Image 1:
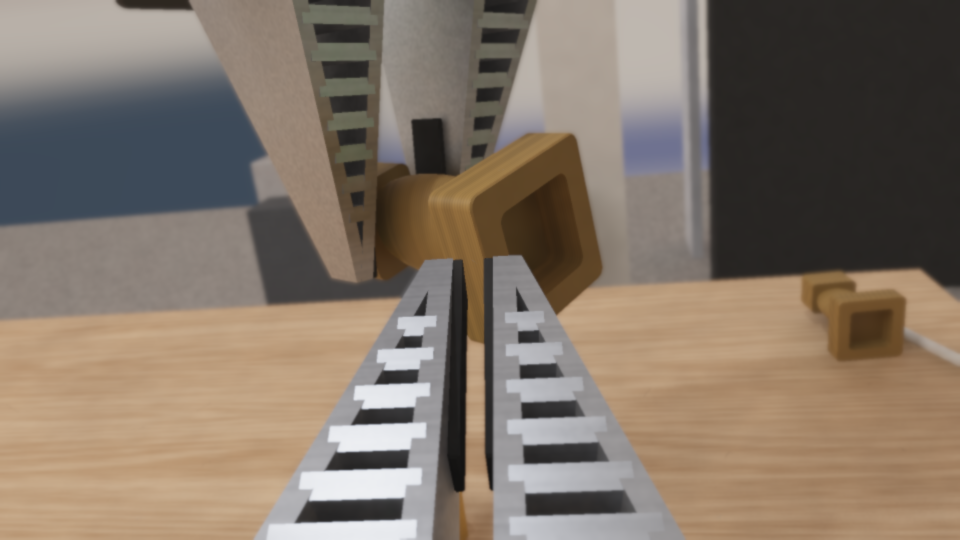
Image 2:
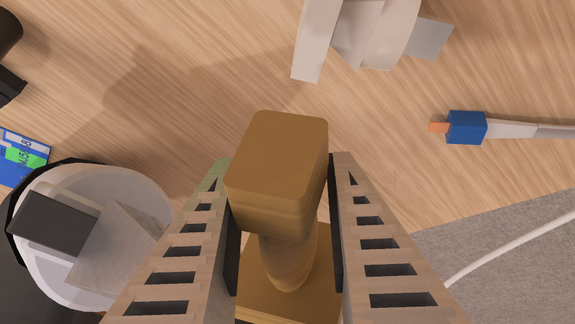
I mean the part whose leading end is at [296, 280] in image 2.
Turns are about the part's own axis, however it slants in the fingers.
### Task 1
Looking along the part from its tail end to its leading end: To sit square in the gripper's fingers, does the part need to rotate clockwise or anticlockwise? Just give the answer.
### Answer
anticlockwise
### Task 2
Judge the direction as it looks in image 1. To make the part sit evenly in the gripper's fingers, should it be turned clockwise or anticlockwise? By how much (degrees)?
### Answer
clockwise, 17 deg
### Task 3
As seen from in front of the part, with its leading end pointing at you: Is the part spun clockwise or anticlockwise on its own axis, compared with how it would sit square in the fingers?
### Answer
anticlockwise
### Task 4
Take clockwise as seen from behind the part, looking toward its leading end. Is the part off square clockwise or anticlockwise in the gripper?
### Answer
clockwise
